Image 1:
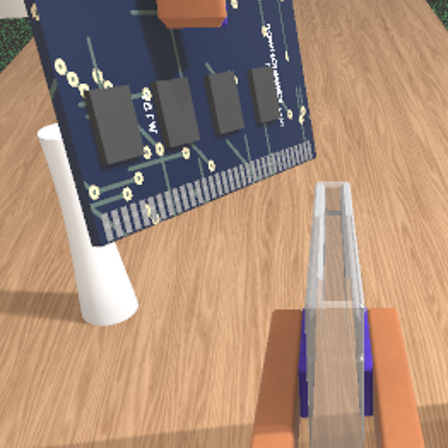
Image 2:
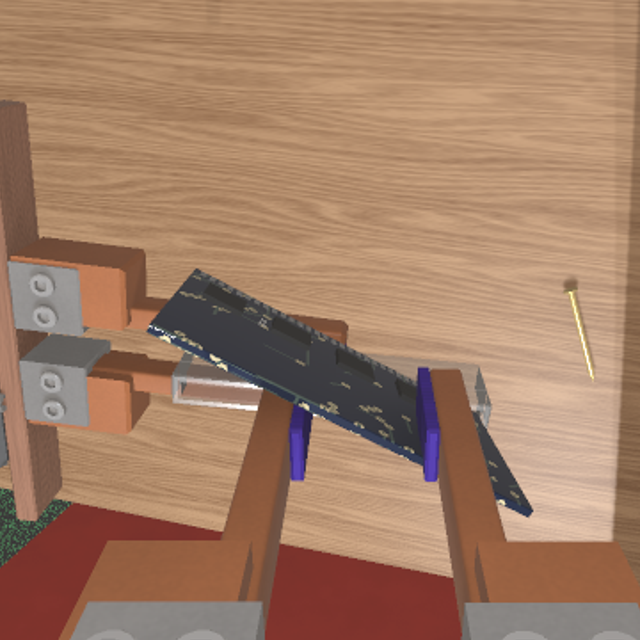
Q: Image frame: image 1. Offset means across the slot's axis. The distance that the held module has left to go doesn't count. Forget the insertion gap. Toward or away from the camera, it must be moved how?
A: Toward the camera
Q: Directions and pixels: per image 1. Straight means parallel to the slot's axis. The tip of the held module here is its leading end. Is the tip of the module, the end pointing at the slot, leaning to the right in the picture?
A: Yes
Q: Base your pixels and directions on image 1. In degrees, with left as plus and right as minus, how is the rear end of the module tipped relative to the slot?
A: +7°
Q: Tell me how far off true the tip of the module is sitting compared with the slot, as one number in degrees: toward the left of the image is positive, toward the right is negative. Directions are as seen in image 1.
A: -7°
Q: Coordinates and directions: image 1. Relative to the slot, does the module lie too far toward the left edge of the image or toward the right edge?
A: It lies too far toward the left edge.
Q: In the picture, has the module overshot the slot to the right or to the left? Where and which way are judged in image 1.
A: It has overshot to the left.
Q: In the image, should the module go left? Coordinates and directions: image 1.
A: No
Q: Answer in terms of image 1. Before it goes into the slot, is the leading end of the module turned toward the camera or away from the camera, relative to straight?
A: toward
